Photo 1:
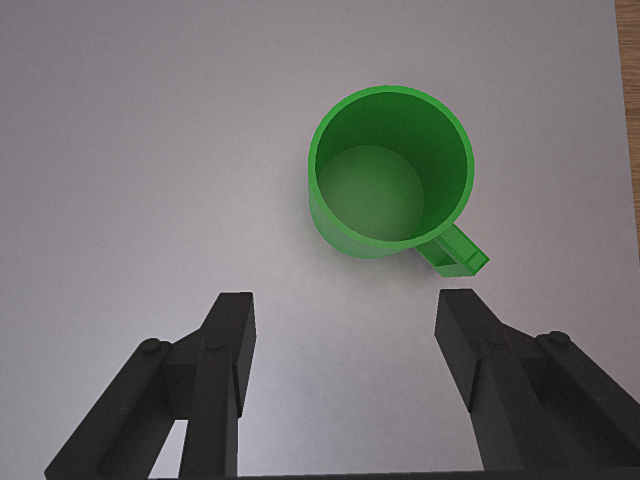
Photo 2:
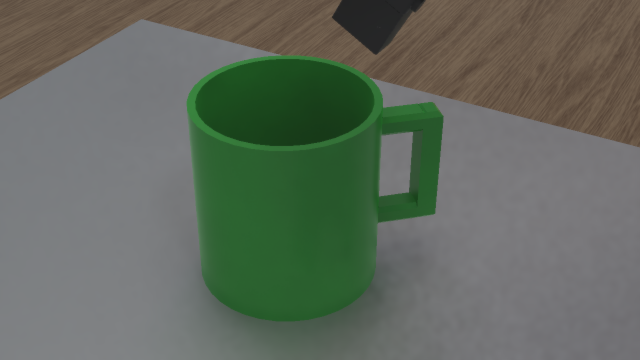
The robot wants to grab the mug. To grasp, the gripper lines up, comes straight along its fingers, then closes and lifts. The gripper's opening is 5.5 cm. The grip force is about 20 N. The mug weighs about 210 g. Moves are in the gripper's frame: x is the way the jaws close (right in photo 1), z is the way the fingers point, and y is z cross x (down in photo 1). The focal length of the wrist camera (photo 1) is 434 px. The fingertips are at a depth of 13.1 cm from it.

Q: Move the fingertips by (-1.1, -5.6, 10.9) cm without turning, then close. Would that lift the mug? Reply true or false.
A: false

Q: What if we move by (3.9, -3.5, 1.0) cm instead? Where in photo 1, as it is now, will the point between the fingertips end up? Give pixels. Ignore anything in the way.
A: (480, 191)

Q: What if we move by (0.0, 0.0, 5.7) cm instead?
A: (335, 238)

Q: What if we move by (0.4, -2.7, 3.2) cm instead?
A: (350, 196)

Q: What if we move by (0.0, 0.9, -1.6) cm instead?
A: (351, 375)

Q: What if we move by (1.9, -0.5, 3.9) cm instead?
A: (388, 245)

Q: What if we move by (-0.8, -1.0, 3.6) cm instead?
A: (318, 235)

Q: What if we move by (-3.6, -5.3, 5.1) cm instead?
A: (237, 110)
